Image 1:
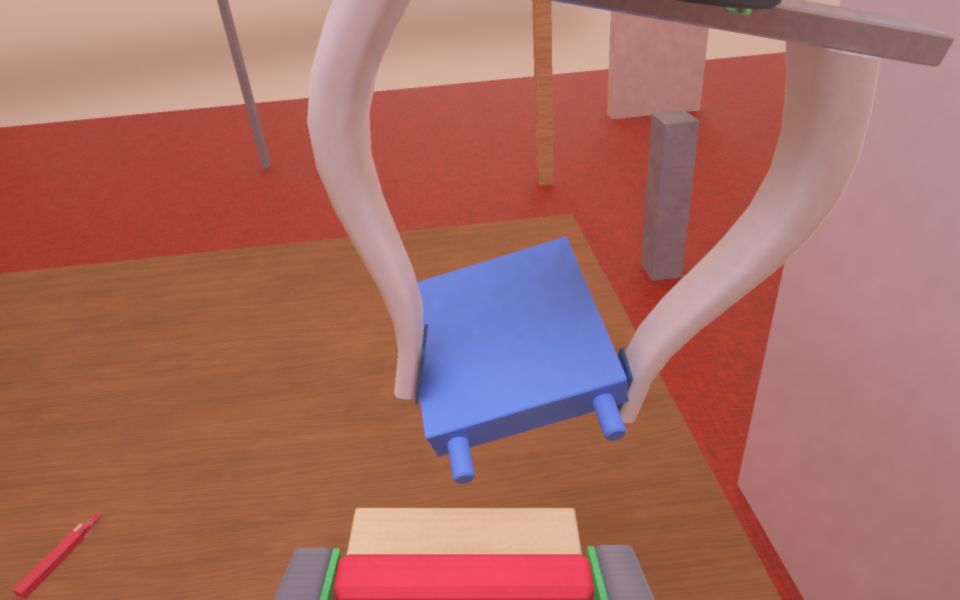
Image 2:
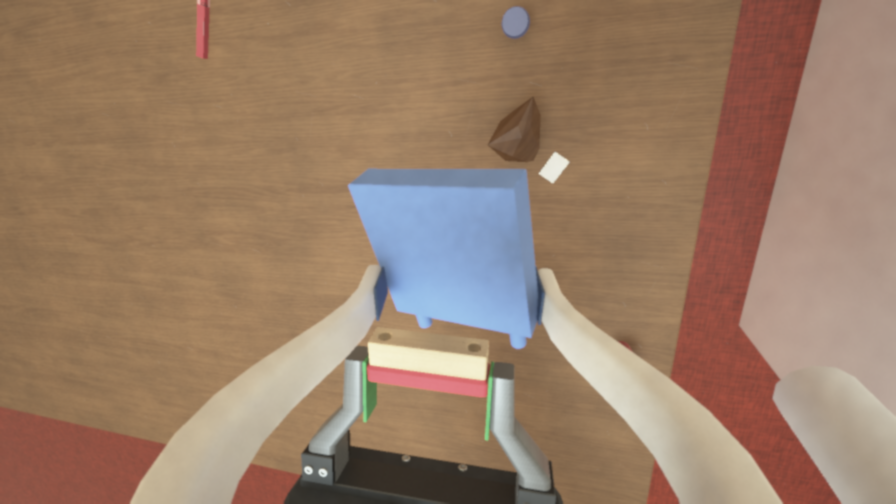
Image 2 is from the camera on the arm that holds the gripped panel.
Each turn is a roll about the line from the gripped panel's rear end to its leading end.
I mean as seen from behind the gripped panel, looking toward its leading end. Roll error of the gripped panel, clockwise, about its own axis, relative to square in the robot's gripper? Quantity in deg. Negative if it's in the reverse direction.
22.8
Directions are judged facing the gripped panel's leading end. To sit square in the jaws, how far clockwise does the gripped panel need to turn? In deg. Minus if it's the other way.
22.8
